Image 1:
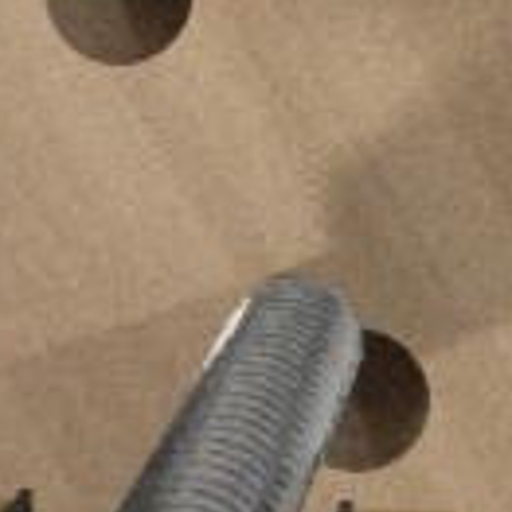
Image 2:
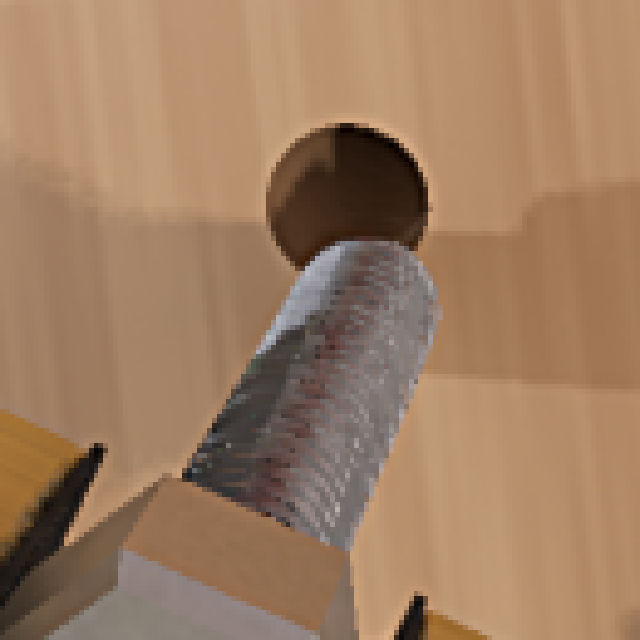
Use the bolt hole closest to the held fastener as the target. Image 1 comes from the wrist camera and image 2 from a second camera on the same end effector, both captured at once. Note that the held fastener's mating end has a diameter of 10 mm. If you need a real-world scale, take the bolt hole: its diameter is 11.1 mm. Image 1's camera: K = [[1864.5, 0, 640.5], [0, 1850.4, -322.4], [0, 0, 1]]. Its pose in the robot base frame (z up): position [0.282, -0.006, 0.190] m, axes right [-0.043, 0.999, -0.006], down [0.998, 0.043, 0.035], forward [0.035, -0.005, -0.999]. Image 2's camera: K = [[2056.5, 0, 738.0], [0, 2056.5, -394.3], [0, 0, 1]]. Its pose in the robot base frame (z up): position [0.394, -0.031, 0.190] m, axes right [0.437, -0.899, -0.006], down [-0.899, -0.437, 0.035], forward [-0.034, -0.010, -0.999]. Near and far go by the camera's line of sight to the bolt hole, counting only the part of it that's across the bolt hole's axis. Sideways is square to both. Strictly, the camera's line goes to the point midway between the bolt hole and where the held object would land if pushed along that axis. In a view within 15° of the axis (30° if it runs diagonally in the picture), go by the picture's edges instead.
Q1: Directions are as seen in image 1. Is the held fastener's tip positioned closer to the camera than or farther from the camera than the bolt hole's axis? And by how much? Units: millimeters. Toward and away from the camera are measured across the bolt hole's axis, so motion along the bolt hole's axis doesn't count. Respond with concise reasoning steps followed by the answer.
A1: Image 1: tip at (297, 340), bolt hole at (355, 400)
Image 2: tip at (368, 308), bolt hole at (347, 205)
Let g be the gap along the axis, d the offset away from image 1's camera, and s the offset to the right in image 1
s ≈ -5.8 mm
In image 1 it looks -2.5 mm out along the axis: 0.42 g + 0.91 d + 0.04 s = -2.5
In image 2 it looks 4.9 mm out along the axis: 0.36 g - 0.9 d - 0.25 s = 4.9
Solving: g = 1.6 mm, d = -3.2 mm
Final answer: 3.2 mm closer

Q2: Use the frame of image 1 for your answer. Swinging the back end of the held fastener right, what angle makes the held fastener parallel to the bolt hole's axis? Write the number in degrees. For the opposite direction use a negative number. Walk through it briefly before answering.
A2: Tip at (297, 340)
20 mm back along its center line: (236, 464)
If it were straight, that would be at (236, 464)
The difference has a component of 0.0 px right
At about 15.95 px/mm, that's 0.0 / 15.95 = 0.0 mm
Its back end leans asin(0.0 / 20) = 0° that way
Final answer: 0

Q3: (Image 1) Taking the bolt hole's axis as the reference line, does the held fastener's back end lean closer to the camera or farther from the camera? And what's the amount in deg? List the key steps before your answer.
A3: If it were straight, the held fastener would be seen about 24° from end-on
It's seen about 24° from end-on
Its back end leans 24 - 24 = 0°
Final answer: 0°

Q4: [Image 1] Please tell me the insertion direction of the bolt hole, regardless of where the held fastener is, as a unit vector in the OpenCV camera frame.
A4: [0.01, -0.04, 1.00]

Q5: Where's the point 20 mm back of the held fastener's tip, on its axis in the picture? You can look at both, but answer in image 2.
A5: (302, 440)

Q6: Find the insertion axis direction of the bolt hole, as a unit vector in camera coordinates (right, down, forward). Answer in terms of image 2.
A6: [0.01, -0.04, 1.00]

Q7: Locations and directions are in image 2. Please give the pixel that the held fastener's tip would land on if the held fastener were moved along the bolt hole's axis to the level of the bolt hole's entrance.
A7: (372, 298)

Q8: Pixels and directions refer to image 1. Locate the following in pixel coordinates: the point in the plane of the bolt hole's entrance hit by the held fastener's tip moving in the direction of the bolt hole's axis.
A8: (301, 331)
